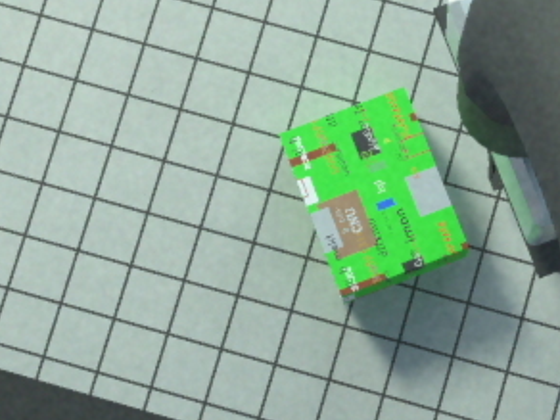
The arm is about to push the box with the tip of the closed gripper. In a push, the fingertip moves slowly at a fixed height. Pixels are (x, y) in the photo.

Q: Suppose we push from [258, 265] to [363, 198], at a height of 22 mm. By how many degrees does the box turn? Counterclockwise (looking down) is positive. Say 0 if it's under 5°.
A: 0
